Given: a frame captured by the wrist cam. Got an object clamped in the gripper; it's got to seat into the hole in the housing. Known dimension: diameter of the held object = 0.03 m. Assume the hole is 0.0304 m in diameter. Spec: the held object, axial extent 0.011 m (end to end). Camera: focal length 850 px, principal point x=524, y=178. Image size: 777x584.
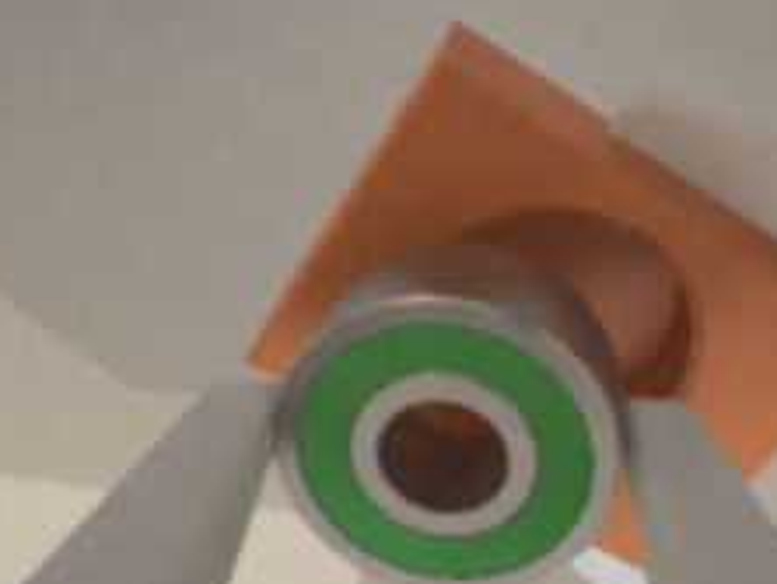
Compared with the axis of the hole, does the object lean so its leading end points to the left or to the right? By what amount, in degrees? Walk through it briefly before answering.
Leading end at x=464, y=385
10 mm back along its center line: x=445, y=449
If it were straight, that would be at x=457, y=454
The difference has a component of 11.9 px to the left
At about 11.7 px/mm, that's 11.9 / 11.7 = 1.0 mm
Its tail end leans asin(1.0 / 10) = 6° that way, so its leading end points to the right
Answer: right, 6°
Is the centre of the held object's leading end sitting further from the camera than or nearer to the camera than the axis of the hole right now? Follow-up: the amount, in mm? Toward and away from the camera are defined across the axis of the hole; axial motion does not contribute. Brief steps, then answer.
Leading end at x=464, y=385, hole at x=549, y=347
Gap along the axis ≈ 7.1 mm
Pushed straight in, it lands at x=469, y=345
Its miss has a component of 0.4 px nearer to the camera
Scale that way ≈ 8.22 px/mm
Offset = 0.4 / 8.22 = 0.0 mm
Answer: 0.0 mm
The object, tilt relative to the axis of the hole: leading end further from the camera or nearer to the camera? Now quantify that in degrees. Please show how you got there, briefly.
Leading end at x=464, y=385
10 mm back along its center line: x=445, y=449
If it were straight, that would be at x=457, y=454
The difference has a component of 4.5 px nearer to the camera
At about 9.5 px/mm, that's 4.5 / 9.5 = 0.5 mm
Its tail end leans asin(0.5 / 10) = 3° that way, so its leading end points further from the camera
Answer: further, 3°
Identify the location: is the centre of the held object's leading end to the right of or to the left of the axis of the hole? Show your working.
Leading end at x=464, y=385, hole at x=549, y=347
Gap along the axis ≈ 7.1 mm
Pushed straight in, it lands at x=469, y=345
Its miss has a component of 80.0 px to the left
Scale that way ≈ 9.58 px/mm
Offset = 80.0 / 9.58 = 8.4 mm
Answer: left
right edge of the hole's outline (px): x=693, y=351
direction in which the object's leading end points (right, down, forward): [0.10, -0.32, 0.94]
